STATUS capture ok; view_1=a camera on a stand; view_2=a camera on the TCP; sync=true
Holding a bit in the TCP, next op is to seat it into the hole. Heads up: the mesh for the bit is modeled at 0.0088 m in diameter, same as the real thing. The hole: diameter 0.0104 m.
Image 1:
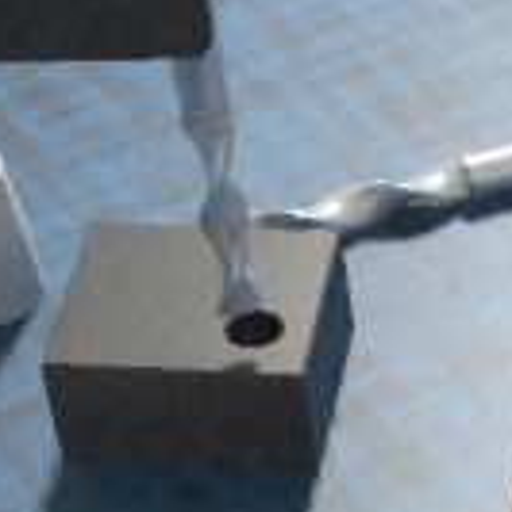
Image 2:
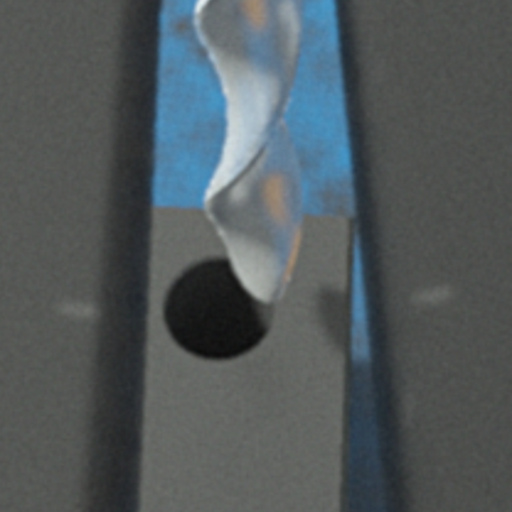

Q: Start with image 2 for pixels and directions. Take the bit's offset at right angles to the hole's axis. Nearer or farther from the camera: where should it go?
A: farther

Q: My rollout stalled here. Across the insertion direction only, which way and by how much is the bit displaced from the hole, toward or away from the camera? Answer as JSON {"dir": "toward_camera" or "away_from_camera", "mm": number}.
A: {"dir": "toward_camera", "mm": 1}

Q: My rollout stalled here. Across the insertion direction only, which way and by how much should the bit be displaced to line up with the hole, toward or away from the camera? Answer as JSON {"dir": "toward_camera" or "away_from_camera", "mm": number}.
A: {"dir": "away_from_camera", "mm": 1}

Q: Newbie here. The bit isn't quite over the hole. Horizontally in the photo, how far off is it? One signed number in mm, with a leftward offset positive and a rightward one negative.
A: -3 mm

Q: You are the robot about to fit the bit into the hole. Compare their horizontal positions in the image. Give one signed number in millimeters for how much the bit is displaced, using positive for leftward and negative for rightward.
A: -3 mm
